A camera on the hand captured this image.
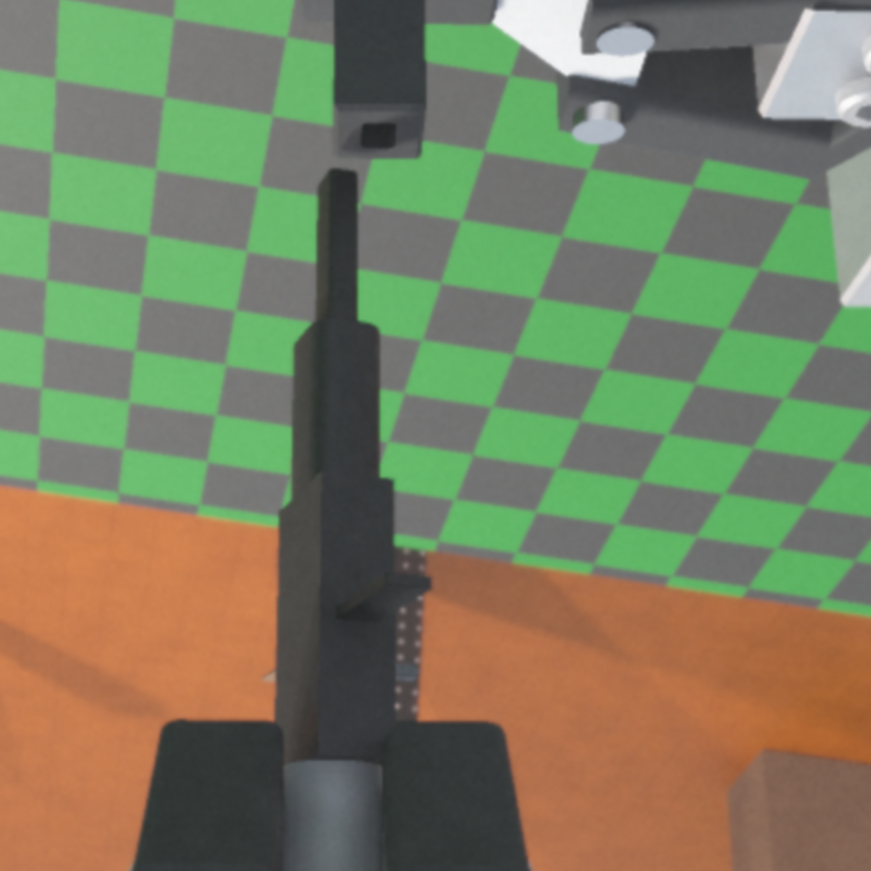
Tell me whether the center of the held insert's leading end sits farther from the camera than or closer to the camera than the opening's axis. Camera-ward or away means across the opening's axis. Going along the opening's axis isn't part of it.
farther

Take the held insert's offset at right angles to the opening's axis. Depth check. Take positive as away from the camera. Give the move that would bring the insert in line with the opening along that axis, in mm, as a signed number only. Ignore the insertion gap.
-2.1

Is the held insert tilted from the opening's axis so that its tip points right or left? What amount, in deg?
0.0 deg

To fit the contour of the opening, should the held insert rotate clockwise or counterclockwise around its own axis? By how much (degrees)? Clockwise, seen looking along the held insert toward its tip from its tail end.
counterclockwise, 17.5 deg

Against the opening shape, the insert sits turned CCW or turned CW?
CW

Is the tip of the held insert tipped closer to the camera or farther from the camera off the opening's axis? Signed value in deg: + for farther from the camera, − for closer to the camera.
0.0
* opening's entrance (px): (378, 135)
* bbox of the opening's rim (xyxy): [360, 122, 397, 148]
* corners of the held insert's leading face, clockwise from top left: (330, 166), (359, 170), (344, 191), (315, 187)
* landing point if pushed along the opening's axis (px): (337, 149)
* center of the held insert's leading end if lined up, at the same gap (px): (378, 166)
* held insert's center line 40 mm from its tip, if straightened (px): (332, 753)
